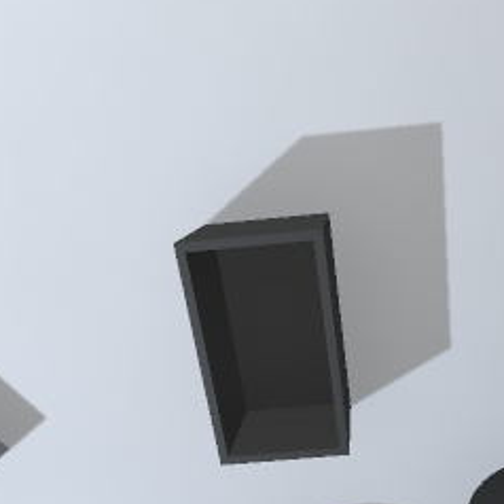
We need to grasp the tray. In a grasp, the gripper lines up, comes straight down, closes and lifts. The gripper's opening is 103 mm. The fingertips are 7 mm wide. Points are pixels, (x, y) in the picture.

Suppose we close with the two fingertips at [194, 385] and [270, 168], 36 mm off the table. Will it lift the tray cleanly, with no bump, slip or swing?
No.
